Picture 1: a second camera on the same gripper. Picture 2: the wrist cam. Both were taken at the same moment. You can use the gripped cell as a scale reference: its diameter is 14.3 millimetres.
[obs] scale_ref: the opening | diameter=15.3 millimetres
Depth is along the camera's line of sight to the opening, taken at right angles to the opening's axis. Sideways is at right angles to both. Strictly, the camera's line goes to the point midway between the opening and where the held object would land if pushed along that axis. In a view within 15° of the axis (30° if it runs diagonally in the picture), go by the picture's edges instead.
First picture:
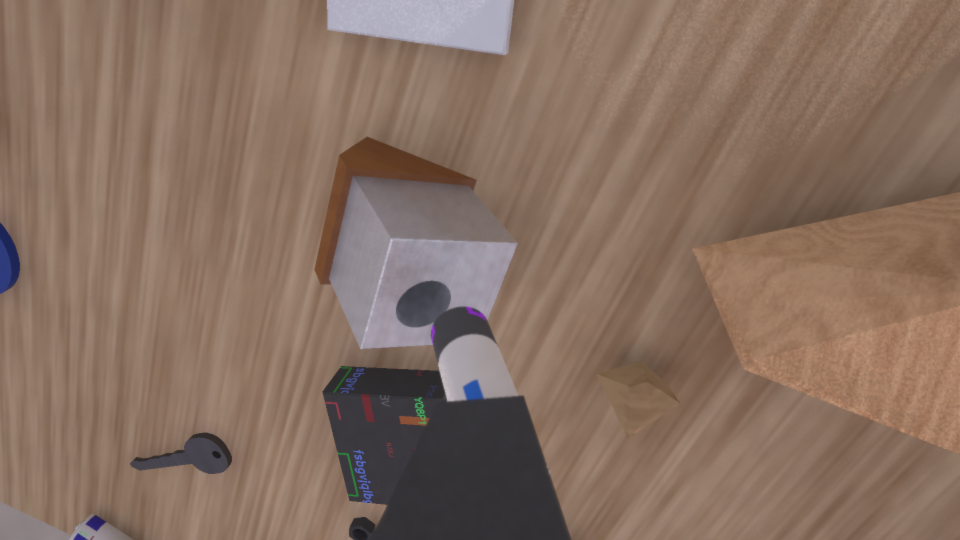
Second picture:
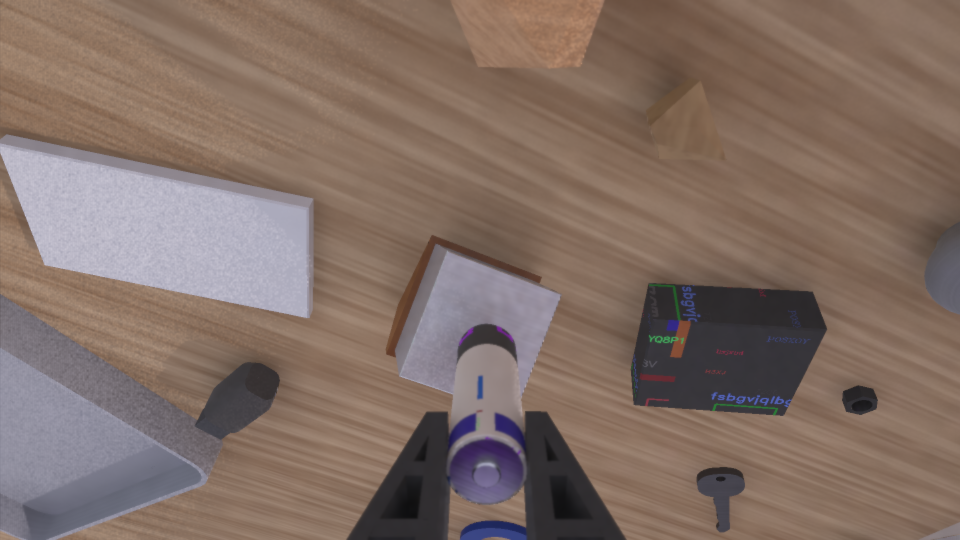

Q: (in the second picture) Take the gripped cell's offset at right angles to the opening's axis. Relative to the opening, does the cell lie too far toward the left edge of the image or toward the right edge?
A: It lies too far toward the left edge.
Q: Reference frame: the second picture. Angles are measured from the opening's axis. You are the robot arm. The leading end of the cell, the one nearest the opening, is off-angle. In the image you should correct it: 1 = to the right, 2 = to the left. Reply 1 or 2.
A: 2
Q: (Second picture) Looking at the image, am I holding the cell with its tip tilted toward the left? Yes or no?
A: No
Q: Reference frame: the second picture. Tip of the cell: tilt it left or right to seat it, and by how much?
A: Left by 10°
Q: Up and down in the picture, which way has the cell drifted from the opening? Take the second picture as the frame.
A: Up
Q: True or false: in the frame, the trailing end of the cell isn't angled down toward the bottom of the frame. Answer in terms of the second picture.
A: False
